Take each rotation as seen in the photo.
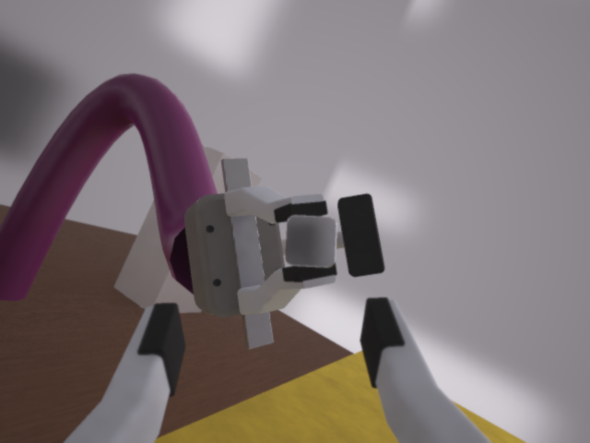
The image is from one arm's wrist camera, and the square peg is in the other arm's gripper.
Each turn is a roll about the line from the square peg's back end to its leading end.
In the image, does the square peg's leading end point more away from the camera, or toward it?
Toward

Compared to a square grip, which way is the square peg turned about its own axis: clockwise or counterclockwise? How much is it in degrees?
11° clockwise
